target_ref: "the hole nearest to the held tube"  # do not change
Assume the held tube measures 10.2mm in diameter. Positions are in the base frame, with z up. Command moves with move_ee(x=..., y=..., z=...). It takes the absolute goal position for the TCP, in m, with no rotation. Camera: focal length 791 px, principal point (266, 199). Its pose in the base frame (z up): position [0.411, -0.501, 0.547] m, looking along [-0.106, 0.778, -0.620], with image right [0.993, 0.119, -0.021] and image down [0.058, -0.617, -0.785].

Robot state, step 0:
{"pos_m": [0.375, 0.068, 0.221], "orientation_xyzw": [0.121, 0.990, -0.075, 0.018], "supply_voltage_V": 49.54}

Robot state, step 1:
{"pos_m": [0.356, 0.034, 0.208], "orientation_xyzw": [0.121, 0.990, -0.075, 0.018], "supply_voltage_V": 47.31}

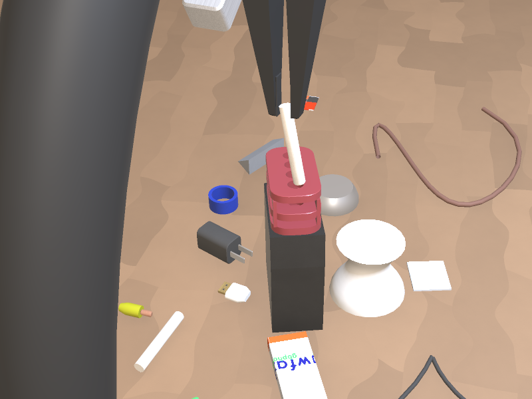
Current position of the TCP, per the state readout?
[0.356, 0.034, 0.208]
